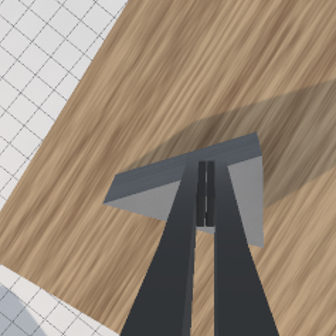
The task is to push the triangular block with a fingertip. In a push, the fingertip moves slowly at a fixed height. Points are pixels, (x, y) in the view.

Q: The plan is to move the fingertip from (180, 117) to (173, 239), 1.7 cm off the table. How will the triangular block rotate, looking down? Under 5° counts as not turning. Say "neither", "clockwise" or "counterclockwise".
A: counterclockwise
